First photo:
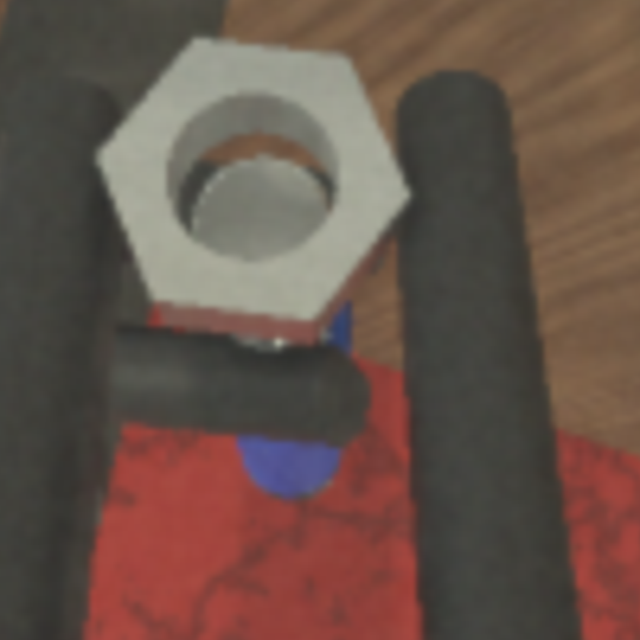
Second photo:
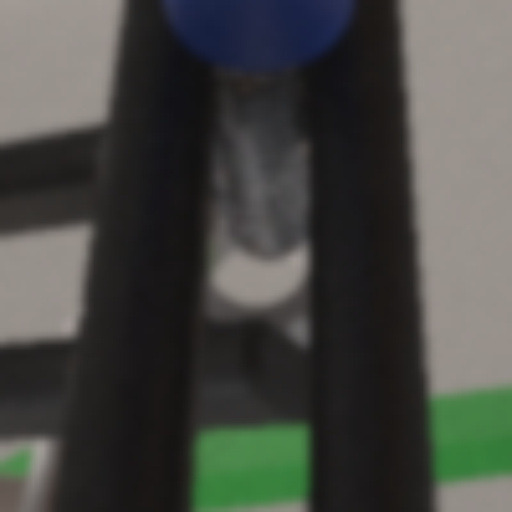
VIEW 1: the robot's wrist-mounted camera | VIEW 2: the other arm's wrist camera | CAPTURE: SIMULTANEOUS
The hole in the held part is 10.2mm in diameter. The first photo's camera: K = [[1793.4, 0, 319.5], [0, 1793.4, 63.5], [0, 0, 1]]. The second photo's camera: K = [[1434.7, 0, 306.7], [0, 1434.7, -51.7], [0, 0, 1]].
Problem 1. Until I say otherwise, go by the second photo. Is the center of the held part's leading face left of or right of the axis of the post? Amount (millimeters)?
left, 2 mm
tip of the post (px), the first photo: [262, 224]
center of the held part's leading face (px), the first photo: [257, 210]
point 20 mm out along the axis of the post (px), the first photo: [252, 144]
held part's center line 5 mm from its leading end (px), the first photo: [254, 190]
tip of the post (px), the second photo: [270, 214]
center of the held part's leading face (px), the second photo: [257, 256]
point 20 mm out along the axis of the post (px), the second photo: [274, 296]
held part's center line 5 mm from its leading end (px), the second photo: [258, 276]
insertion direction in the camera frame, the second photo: [0.00, -0.58, -0.81]
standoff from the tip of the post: 10 mm
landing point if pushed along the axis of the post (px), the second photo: [254, 212]
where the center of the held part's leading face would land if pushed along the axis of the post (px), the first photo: [262, 246]

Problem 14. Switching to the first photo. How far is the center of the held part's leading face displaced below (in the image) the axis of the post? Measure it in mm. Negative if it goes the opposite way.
2

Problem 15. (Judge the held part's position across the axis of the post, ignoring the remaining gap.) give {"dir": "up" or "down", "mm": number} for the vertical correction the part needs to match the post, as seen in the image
{"dir": "up", "mm": 2}
